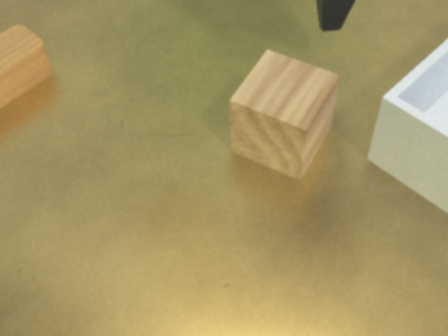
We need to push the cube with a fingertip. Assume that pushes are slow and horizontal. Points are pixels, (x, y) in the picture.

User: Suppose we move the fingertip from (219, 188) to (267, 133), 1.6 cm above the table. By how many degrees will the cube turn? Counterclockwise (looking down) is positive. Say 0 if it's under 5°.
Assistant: 0
